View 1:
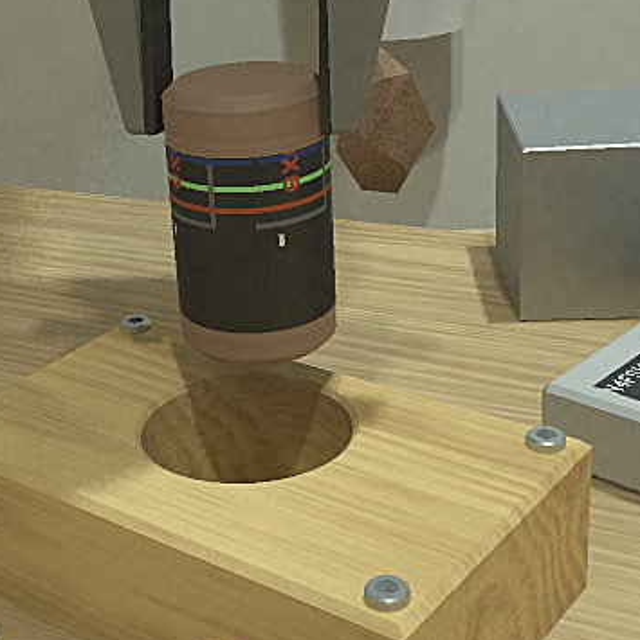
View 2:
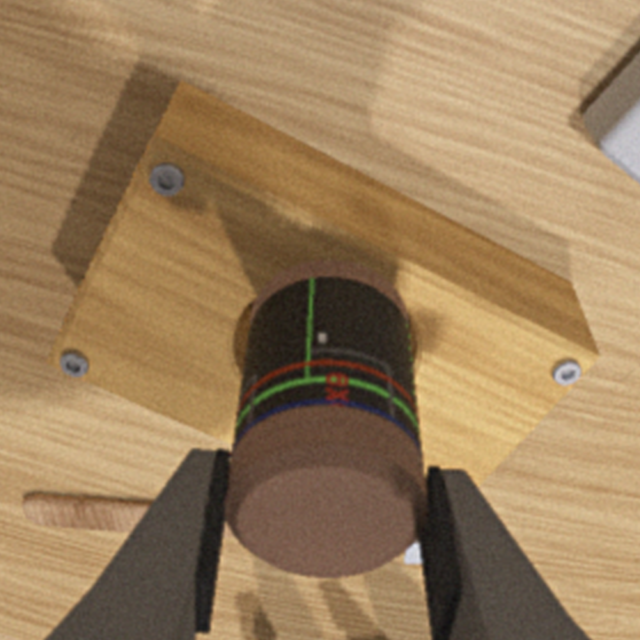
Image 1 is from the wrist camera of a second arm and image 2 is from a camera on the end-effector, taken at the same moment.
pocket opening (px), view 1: [245, 424]
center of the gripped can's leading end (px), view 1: [259, 336]
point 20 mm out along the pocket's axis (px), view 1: [238, 320]
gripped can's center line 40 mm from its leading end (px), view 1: [246, 125]
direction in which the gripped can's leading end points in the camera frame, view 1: [0.09, 0.92, 0.37]
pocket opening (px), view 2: [324, 353]
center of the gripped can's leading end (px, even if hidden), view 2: [329, 319]
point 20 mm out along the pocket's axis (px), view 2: [322, 422]
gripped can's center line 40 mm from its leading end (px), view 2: [326, 483]
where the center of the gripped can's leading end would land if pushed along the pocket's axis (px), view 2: [330, 289]
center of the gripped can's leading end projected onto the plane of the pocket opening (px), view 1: [262, 382]
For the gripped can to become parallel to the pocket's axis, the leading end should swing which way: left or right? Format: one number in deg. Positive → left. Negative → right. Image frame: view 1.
0
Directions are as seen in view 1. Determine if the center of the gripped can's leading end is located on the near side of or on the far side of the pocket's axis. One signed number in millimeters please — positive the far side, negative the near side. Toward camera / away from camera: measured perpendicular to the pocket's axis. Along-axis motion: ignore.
15
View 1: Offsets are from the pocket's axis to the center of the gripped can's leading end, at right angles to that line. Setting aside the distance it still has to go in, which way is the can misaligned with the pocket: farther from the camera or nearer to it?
Farther
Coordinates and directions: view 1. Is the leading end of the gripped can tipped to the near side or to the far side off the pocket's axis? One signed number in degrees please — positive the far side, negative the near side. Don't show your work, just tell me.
0
